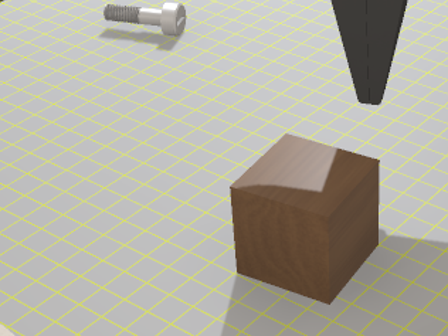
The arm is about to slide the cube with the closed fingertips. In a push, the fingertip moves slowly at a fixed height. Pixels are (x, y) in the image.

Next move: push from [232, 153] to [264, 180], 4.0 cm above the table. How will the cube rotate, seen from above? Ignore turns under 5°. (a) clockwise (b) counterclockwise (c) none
b
